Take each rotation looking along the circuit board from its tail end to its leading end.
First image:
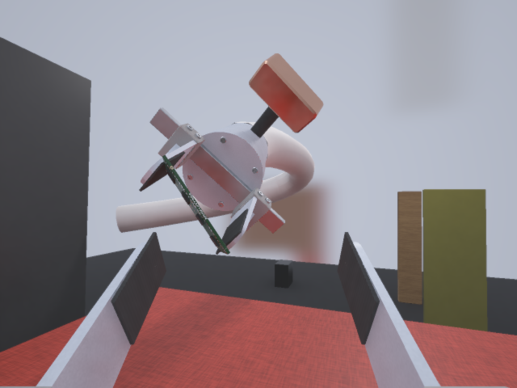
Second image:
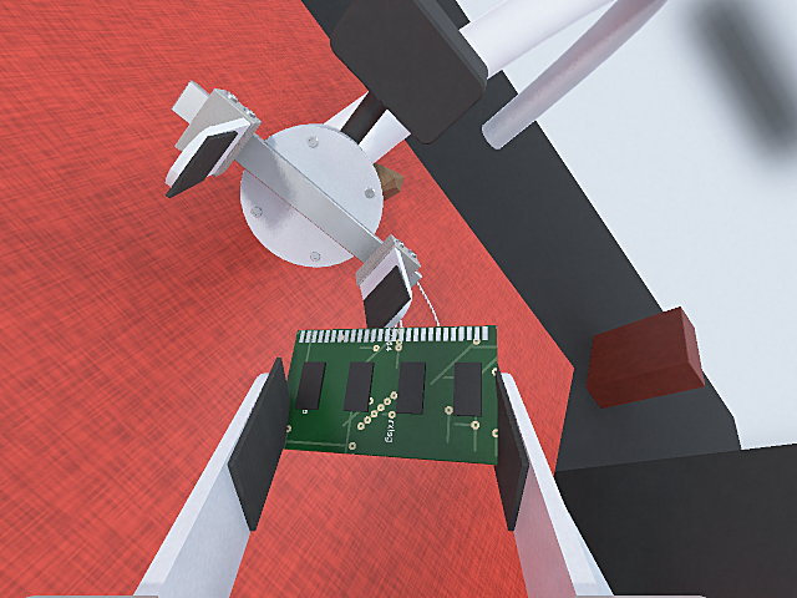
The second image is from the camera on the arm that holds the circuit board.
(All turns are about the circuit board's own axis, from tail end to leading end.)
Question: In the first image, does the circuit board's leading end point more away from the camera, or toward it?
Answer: toward
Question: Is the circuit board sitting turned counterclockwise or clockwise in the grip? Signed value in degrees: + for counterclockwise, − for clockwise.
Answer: 16
